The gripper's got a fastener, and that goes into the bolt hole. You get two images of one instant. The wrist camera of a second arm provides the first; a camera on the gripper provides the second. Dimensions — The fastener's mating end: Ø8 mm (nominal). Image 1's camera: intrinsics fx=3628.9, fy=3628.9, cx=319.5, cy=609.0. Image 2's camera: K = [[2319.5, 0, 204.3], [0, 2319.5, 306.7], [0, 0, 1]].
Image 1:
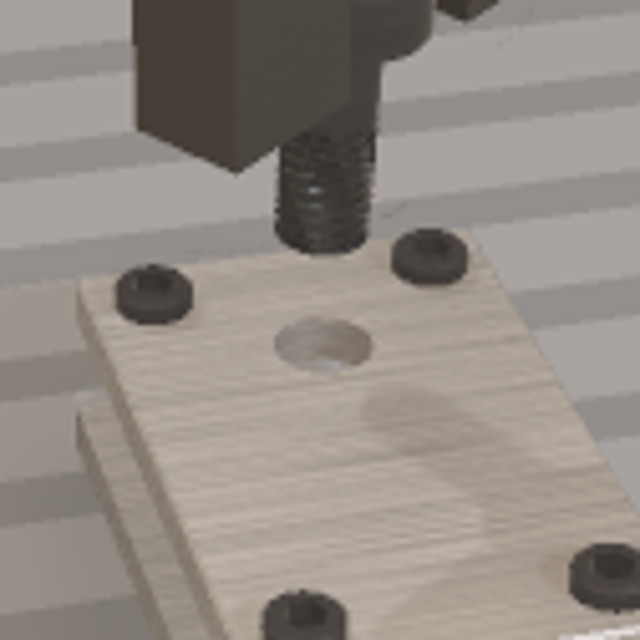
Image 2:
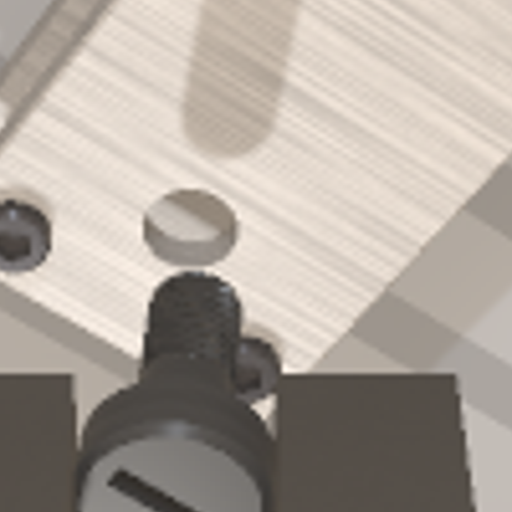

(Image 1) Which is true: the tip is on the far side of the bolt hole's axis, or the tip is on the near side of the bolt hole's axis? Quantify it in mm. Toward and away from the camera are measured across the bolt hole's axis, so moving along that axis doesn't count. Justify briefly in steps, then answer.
Image 1: tip at (321, 233), bolt hole at (323, 344)
Image 2: tip at (195, 307), bolt hole at (190, 229)
Let g be the gap along the axis, d the offset away from image 1's camera, and s the offset to the right in image 1
s ≈ -0.6 mm
In image 1 it looks 9.1 mm out along the axis: 0.83 g + 0.57 d = 9.1
In image 2 it looks 0.8 mm across the axis (right is positive): -0.76 d - 0.65 s = 0.8
Solving: g = 11.3 mm, d = -0.5 mm
Answer: near side, 0.5 mm

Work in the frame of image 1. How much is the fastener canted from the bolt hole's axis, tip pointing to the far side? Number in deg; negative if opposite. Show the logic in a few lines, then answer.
Tip at (321, 233)
10 mm back along its center line: (329, 126)
If it were straight, that would be at (325, 128)
The difference has a component of 1.7 px to the far side
At about 6.47 px/mm, that's 1.7 / 6.47 = 0.3 mm
Its rear end leans asin(0.3 / 10) = 2° that way, so its tip points to the near side
Answer: -2

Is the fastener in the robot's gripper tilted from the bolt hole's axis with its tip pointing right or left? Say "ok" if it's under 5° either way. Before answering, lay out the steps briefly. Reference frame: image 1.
Tip at (321, 233)
10 mm back along its center line: (329, 126)
If it were straight, that would be at (325, 128)
The difference has a component of 3.8 px right
At about 12.45 px/mm, that's 3.8 / 12.45 = 0.3 mm
Its rear end leans asin(0.3 / 10) = 2° that way, so its tip points left
Answer: ok

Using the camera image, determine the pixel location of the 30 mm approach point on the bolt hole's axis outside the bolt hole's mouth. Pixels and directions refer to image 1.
(336, 30)

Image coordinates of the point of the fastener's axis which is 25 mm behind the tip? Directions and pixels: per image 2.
(171, 503)

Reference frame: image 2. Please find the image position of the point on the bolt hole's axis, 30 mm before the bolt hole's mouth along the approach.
(177, 449)

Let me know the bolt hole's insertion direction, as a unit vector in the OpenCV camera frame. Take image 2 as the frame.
[0.03, -0.59, 0.81]

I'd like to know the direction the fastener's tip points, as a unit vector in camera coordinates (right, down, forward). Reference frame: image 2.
[0.07, -0.58, 0.81]

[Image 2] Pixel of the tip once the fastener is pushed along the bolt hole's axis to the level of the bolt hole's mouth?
(200, 230)

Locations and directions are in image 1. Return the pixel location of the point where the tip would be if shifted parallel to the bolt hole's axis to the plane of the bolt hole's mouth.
(316, 348)
